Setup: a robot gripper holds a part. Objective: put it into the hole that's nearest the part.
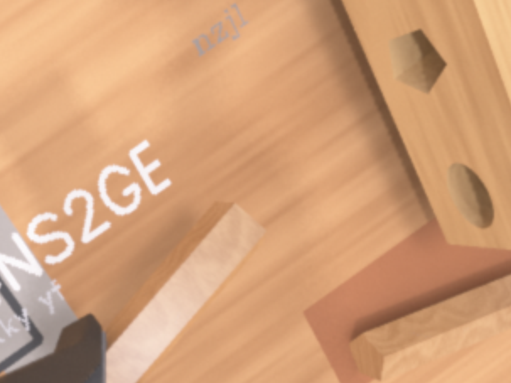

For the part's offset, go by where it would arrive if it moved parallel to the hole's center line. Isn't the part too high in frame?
No
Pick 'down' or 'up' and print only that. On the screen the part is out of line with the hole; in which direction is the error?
down
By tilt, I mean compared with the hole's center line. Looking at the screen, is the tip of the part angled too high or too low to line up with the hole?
Too high
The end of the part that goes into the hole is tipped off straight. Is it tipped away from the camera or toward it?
toward
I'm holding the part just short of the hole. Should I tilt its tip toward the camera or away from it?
Away from the camera.
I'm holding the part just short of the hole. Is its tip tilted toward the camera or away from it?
Toward the camera.
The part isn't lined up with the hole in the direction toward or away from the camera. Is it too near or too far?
Too far
